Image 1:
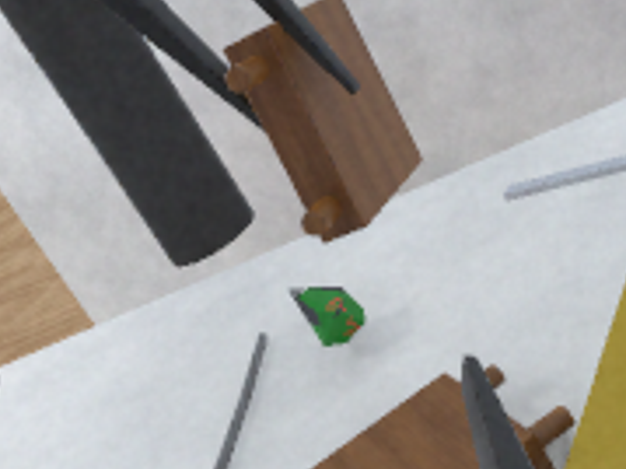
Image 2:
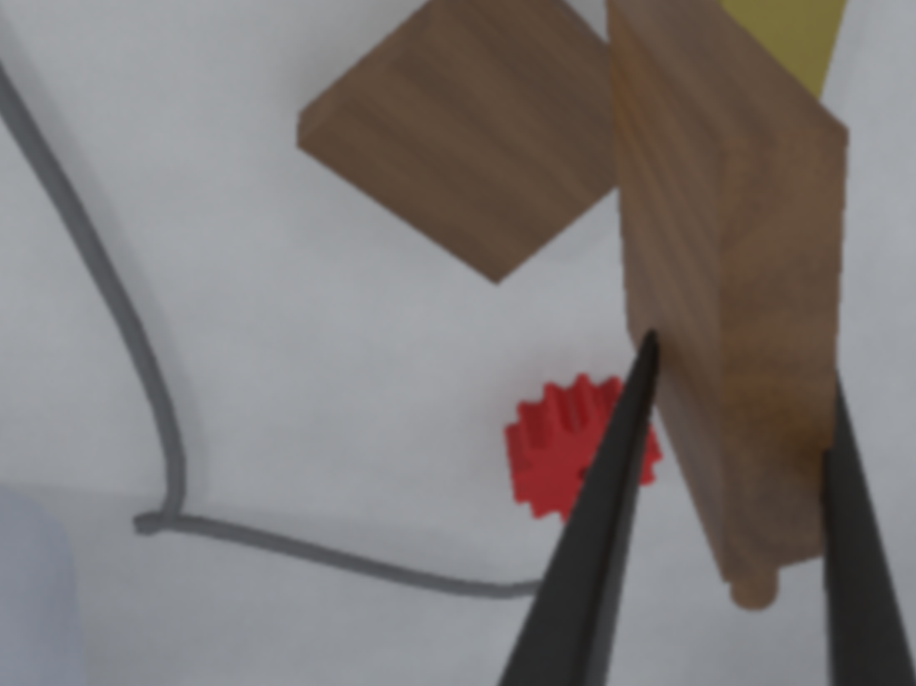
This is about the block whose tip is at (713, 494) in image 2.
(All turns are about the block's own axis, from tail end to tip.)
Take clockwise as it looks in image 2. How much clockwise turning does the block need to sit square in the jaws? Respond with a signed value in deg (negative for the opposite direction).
20
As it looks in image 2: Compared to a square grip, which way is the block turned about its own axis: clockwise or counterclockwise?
counterclockwise
